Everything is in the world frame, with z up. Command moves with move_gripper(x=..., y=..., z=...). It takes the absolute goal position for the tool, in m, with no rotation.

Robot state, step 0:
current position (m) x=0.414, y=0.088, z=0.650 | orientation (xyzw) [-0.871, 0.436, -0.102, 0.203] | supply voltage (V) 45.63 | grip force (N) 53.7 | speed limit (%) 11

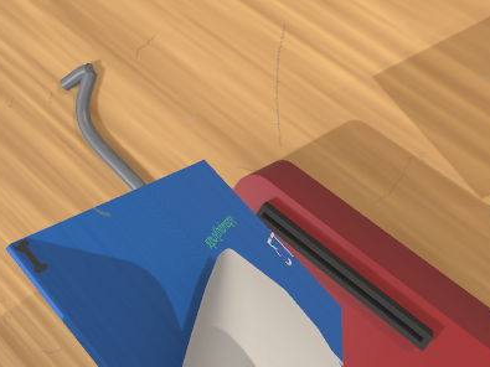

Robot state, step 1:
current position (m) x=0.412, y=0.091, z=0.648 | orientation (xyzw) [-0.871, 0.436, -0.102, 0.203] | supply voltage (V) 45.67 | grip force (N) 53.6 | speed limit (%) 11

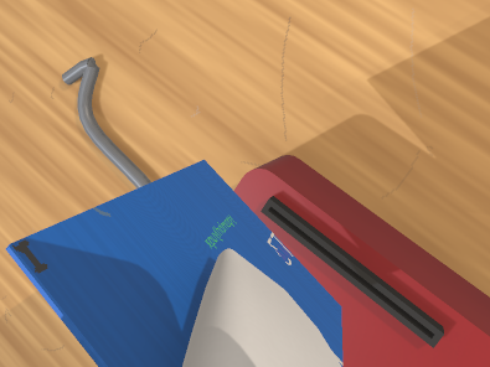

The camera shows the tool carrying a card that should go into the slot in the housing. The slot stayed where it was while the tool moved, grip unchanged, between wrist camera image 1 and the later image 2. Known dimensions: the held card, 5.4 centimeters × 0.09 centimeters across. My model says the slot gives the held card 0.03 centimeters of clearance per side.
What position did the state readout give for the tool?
x=0.412, y=0.091, z=0.648
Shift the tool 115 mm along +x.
move_gripper(x=0.527, y=0.091, z=0.648)
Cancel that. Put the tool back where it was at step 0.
move_gripper(x=0.414, y=0.088, z=0.650)
